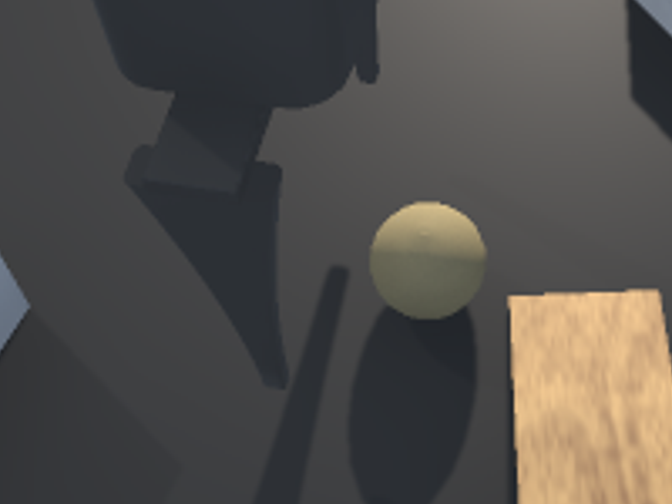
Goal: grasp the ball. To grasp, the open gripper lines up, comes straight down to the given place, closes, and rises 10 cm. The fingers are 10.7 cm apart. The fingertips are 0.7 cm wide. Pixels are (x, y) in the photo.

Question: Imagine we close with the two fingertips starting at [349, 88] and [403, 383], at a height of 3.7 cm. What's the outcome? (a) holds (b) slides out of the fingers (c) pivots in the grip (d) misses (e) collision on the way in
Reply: d
